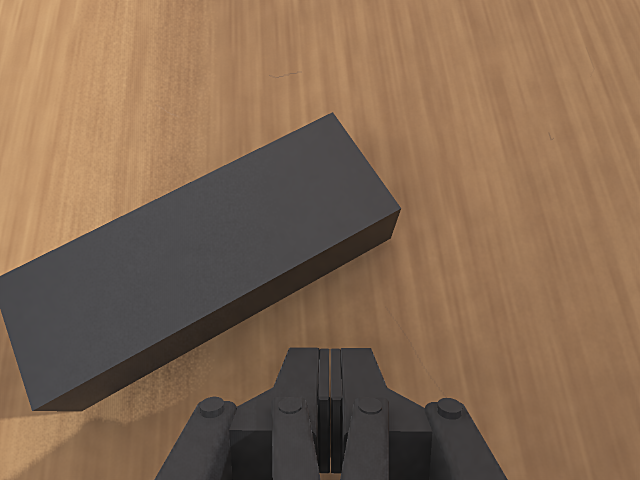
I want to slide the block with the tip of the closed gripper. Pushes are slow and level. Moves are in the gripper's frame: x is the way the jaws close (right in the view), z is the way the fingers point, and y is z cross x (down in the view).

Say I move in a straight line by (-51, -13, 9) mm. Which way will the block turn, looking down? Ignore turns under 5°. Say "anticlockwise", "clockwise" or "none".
clockwise
